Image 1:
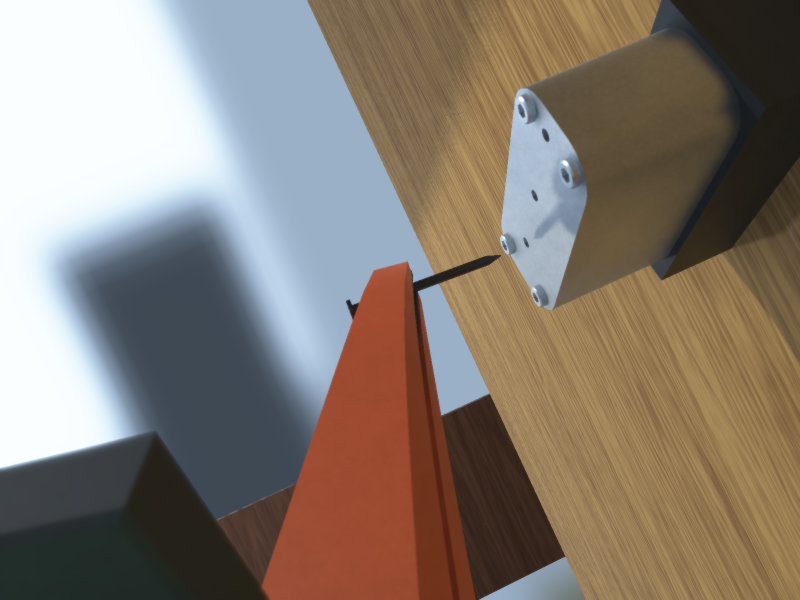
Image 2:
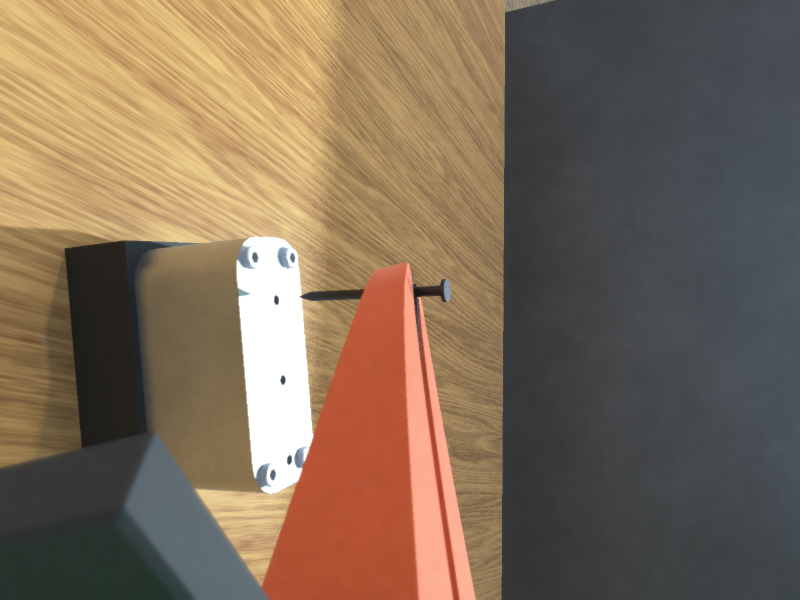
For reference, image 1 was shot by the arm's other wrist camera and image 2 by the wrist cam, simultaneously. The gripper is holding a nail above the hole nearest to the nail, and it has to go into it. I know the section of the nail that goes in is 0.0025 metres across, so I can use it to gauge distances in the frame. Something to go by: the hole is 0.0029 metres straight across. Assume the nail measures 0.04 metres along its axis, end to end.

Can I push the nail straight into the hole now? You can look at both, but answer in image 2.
No. Tilt the nail's tail end 3° toward the camera, pivoting on its tip. Then guide it straight in.
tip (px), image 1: (500, 255)
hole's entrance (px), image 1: (526, 242)
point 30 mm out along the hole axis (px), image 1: (417, 290)
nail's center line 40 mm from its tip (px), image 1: (350, 310)
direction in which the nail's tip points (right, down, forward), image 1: [0.93, -0.34, 0.11]
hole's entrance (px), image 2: (276, 300)
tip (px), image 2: (299, 296)
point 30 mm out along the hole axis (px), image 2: (378, 292)
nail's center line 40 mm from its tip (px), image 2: (446, 290)
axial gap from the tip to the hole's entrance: 7.2 mm
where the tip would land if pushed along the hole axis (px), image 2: (275, 298)
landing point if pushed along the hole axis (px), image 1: (526, 244)
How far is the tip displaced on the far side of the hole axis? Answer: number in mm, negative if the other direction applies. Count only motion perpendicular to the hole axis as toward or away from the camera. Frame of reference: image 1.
+0.3
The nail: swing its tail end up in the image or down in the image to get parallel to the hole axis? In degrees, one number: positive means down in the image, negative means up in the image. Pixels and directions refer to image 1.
+3
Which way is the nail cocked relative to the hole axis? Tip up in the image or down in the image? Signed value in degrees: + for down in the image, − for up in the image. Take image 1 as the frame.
+3
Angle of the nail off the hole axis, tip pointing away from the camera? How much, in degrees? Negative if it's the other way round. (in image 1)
0
